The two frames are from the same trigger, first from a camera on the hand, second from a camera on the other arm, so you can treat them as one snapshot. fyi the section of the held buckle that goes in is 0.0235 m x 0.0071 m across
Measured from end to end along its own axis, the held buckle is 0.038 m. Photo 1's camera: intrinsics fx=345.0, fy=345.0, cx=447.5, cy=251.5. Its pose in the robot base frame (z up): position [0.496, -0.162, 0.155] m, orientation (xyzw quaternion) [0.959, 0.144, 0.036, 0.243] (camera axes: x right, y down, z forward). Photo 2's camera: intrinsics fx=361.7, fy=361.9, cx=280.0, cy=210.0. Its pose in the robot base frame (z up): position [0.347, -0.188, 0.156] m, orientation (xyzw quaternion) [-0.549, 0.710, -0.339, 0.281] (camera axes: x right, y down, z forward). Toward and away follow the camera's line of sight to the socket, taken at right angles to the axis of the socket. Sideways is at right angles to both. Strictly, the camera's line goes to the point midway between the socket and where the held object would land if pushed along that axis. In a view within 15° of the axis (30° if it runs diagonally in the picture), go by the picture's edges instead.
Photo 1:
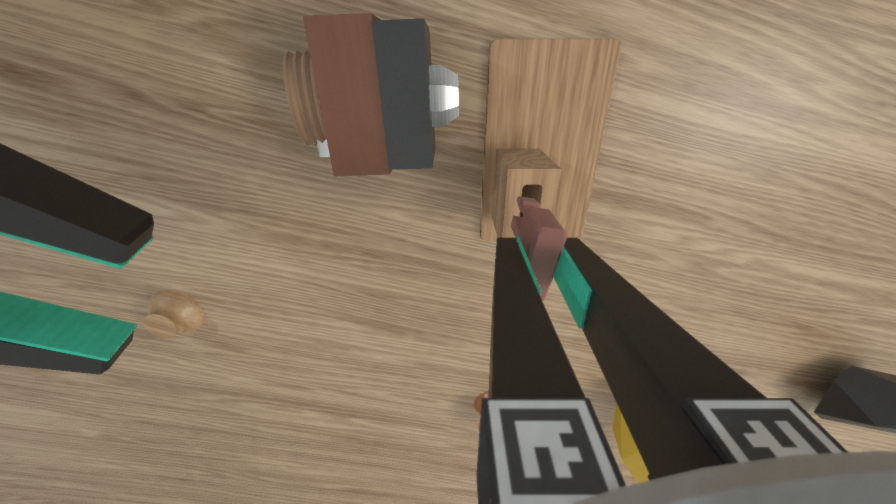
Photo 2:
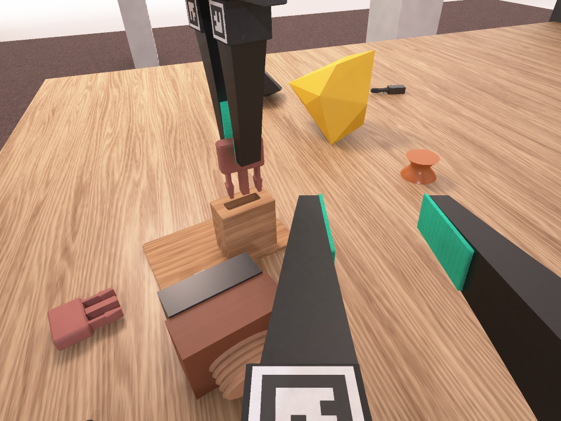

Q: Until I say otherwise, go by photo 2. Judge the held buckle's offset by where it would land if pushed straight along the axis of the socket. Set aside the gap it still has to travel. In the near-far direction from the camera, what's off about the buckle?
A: It's too near the camera.
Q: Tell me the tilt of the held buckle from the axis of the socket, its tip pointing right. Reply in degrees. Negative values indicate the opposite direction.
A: 0
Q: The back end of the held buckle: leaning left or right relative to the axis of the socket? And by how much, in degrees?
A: 0°
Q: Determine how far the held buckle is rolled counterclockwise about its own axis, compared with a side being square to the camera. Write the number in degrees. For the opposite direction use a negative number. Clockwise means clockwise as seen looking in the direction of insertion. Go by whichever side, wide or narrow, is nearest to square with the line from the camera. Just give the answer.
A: +15
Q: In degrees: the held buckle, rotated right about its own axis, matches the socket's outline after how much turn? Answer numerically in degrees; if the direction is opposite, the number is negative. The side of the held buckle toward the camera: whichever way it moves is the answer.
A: +8
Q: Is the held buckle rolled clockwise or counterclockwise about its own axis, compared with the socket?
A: Clockwise
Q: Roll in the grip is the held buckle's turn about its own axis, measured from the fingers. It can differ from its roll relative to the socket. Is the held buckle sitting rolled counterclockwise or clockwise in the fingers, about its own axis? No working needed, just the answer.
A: Clockwise
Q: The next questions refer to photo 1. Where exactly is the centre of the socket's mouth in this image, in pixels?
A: [529, 211]
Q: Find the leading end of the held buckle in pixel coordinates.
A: [519, 221]
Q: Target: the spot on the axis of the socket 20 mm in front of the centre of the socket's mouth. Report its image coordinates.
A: [540, 230]
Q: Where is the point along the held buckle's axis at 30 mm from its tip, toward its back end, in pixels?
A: [536, 256]
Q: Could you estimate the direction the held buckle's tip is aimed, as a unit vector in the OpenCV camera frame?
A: [0.00, -0.48, 0.88]
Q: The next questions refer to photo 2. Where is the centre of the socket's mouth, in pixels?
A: [242, 201]
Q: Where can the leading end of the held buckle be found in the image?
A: [244, 192]
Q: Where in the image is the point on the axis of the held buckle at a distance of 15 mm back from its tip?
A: [242, 172]
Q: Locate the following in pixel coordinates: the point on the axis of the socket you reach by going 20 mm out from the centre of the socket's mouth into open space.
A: [239, 176]
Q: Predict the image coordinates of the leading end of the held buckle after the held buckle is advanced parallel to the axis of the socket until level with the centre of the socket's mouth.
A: [246, 205]
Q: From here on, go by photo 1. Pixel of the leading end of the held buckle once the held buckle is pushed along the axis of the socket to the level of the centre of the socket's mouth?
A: [515, 211]
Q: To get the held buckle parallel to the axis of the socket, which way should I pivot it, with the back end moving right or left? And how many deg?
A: 0°
